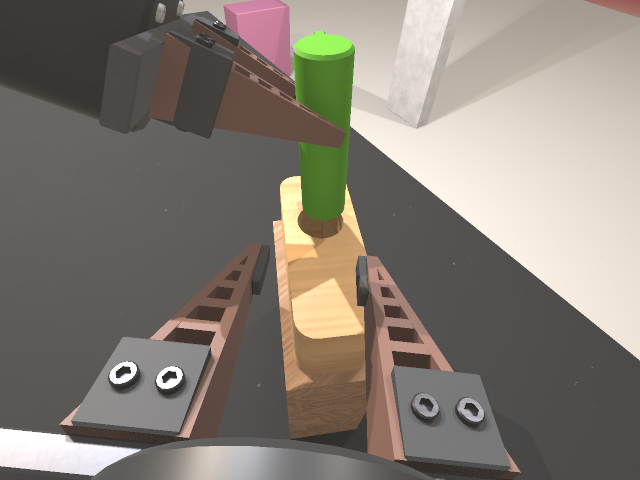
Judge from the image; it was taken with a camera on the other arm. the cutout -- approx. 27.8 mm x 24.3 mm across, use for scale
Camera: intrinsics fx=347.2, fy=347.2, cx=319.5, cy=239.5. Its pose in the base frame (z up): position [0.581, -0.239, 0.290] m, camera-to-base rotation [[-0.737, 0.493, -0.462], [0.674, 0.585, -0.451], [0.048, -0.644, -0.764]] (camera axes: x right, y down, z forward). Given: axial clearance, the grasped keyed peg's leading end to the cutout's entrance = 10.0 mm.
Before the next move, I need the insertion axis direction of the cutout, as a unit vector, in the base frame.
[0.00, 0.00, -1.00]
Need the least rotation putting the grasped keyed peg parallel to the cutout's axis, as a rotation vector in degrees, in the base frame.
[-3, -2, 0]
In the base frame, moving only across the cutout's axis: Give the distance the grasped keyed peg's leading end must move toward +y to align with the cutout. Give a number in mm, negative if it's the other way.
-1
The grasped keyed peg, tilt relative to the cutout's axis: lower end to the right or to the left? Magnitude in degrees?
3.1° right
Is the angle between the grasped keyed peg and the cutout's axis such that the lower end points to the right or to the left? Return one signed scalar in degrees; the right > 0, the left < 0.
3.1
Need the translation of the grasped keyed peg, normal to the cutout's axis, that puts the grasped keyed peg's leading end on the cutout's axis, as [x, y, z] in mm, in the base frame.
[0.8, -0.5, 0.0]
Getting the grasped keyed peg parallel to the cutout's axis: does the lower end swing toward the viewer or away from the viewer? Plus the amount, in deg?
0.9° away
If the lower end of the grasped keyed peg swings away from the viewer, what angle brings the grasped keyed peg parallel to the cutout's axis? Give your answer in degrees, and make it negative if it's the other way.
0.9
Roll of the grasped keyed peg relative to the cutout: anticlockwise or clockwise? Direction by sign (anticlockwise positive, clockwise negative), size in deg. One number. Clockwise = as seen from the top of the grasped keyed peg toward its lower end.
0.0
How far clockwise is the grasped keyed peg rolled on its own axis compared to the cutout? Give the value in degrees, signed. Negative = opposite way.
0.0
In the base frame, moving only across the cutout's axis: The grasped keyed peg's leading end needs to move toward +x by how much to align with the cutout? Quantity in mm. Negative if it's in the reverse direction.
1
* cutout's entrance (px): (320, 220)
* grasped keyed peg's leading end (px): (323, 207)
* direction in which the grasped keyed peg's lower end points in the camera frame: [0.00, 0.66, 0.75]
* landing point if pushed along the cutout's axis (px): (322, 220)
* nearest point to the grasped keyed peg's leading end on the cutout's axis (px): (321, 207)
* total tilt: 3.2°
